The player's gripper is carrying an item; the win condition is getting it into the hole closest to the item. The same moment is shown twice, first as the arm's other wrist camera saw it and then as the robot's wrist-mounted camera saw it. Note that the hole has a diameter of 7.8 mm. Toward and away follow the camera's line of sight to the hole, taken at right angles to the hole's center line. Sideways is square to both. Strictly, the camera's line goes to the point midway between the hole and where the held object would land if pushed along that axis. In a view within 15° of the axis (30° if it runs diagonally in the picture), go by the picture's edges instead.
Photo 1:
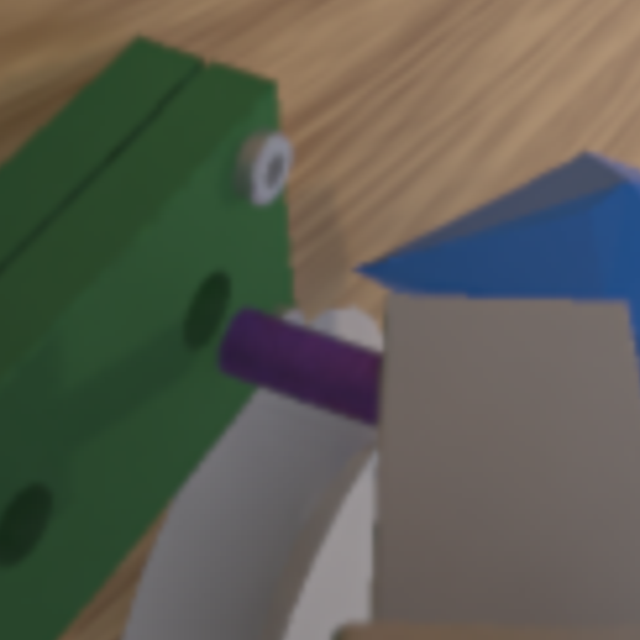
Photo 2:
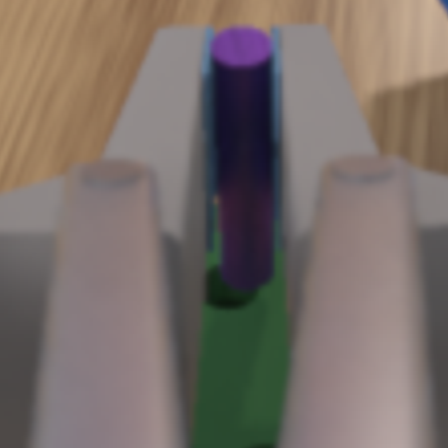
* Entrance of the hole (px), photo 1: (207, 310)
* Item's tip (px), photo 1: (236, 340)
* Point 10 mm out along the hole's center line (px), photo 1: (314, 348)
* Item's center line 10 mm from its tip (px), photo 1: (344, 378)
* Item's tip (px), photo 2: (247, 270)
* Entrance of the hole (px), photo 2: (228, 286)
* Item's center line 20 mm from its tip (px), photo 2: (244, 150)
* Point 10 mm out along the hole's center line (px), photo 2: (225, 230)
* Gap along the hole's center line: 0.0027 m
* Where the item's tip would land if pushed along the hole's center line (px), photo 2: (248, 285)
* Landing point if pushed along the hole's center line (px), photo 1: (208, 330)
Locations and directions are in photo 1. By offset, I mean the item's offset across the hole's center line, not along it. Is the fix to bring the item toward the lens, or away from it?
Toward the lens, 1.8 mm.
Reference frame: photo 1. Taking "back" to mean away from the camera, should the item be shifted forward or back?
forward
